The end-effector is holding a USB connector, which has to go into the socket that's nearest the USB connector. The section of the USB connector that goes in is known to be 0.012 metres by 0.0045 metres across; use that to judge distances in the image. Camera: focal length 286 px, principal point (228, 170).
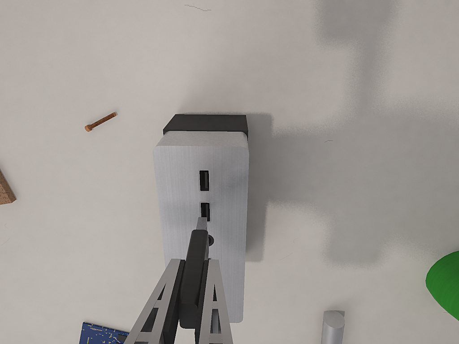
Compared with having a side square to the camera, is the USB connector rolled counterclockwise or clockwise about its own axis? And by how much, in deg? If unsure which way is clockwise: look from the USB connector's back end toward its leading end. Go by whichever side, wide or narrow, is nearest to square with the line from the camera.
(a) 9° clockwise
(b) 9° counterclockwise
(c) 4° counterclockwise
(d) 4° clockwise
b
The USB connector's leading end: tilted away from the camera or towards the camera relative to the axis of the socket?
Towards
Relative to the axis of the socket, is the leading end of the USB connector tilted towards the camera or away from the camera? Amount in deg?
Towards, 3°
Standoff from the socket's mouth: 13.5 mm
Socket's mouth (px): (205, 212)
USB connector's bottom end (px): (203, 226)
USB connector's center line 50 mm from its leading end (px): (189, 311)
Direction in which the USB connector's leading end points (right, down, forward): [0.02, -0.46, 0.89]
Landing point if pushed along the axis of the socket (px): (205, 212)
